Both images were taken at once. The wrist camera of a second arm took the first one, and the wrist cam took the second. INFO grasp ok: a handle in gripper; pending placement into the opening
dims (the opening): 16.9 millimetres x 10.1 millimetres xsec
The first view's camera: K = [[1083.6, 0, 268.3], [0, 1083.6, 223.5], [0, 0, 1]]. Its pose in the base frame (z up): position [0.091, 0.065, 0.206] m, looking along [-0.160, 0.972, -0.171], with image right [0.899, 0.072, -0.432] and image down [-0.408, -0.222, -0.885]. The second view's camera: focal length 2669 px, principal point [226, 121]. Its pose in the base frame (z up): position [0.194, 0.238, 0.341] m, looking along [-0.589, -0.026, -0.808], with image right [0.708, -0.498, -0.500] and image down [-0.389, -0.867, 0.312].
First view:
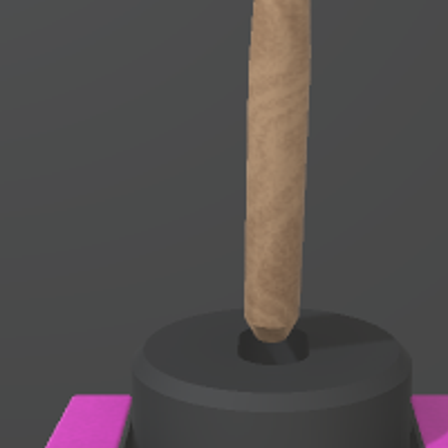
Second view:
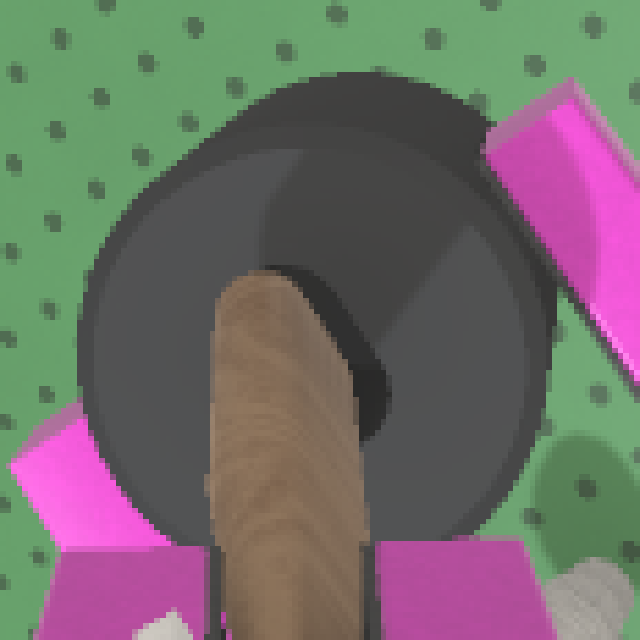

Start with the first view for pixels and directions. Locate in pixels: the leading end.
[272, 327]
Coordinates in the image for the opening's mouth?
[273, 344]
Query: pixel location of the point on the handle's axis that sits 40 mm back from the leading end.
[280, 58]
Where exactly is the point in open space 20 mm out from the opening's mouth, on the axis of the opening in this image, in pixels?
[273, 207]
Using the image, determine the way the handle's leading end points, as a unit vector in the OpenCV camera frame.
[-0.03, 0.91, 0.41]
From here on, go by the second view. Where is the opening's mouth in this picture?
[306, 358]
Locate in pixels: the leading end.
[283, 334]
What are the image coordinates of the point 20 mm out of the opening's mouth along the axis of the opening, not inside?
[276, 411]
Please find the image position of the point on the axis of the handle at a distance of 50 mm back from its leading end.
[292, 599]
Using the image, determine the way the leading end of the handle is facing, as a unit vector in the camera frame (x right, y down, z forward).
[0.01, -0.26, 0.96]
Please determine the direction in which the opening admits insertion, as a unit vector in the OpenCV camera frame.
[0.14, -0.11, 0.98]
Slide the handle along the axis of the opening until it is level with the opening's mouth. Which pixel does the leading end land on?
[285, 331]
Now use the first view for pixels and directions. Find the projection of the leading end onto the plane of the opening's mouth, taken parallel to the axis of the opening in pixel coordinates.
[272, 337]
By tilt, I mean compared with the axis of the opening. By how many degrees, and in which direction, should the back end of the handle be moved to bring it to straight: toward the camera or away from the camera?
12°, away from the camera
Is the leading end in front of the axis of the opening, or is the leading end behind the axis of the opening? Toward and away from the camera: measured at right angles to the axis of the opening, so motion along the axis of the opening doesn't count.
behind
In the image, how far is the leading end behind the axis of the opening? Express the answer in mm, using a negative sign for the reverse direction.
2.9
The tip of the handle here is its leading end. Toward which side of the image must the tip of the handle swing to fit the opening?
Right
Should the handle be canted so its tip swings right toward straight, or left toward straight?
Right
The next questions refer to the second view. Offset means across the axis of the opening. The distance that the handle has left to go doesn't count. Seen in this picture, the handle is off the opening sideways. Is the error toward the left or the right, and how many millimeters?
Toward the left, 1.8 mm
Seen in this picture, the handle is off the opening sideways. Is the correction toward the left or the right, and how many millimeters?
Toward the right, 1.8 mm
